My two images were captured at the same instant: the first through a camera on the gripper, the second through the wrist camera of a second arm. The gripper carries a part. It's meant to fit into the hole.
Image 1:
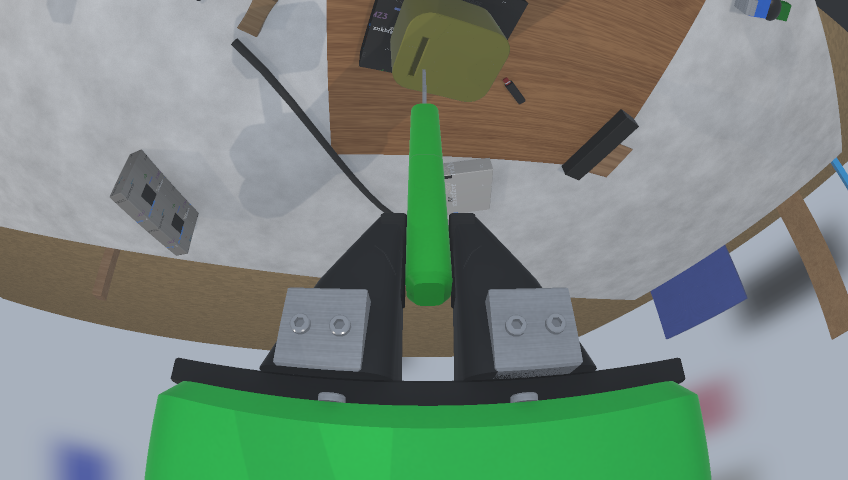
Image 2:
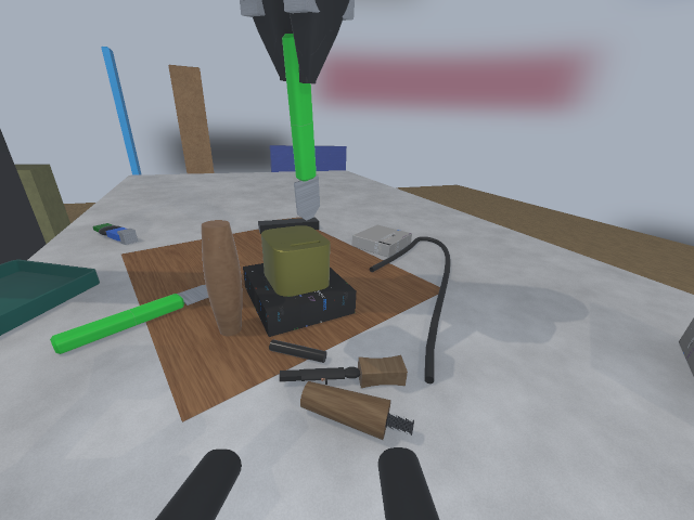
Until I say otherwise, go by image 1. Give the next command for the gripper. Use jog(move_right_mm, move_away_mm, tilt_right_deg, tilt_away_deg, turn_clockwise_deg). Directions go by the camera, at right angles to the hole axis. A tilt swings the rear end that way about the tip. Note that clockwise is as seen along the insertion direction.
jog(-0.3, -5.4, 4, 10, 19)
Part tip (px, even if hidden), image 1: (423, 84)
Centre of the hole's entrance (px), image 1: (418, 57)
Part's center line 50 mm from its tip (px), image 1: (425, 136)
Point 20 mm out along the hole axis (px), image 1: (421, 76)
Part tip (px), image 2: (309, 218)
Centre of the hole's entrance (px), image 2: (305, 243)
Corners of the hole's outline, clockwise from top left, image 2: (290, 244), (318, 240), (320, 242), (292, 246)
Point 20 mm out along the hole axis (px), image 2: (305, 220)
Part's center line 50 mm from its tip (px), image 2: (304, 156)
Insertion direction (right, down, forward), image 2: [-0.04, 0.91, 0.42]
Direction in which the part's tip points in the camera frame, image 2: [0.01, 0.82, 0.57]
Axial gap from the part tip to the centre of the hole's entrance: 19.8 mm
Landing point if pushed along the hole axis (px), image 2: (309, 241)
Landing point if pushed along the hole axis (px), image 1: (420, 65)
